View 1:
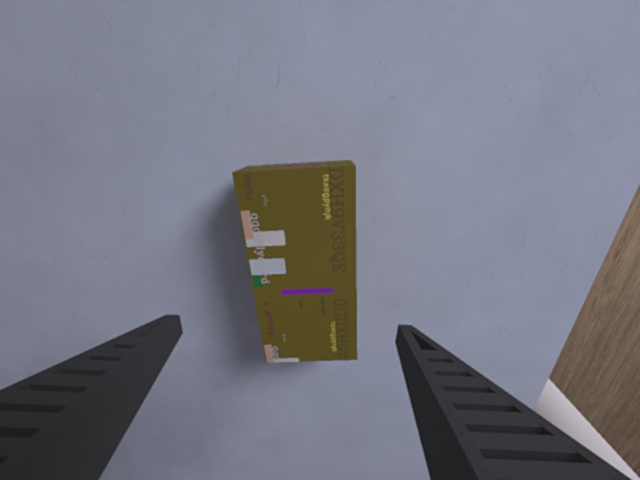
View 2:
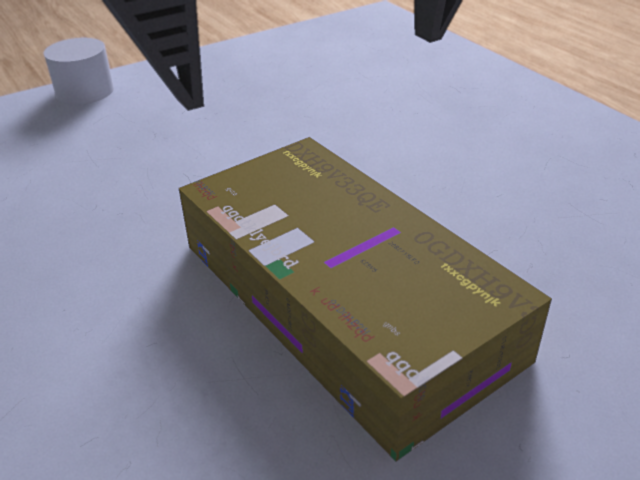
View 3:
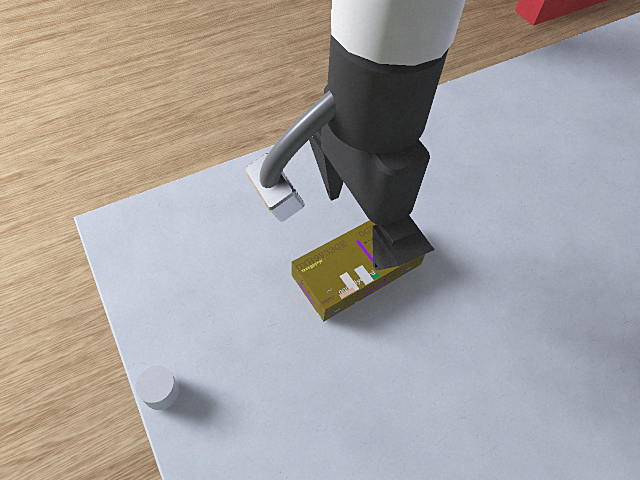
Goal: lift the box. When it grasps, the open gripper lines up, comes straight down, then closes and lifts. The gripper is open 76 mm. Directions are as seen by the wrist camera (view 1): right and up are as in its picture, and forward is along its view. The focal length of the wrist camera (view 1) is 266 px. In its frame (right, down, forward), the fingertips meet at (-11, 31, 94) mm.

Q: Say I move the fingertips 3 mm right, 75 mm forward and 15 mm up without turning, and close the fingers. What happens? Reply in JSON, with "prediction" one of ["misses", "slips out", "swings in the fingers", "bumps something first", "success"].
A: {"prediction": "success"}
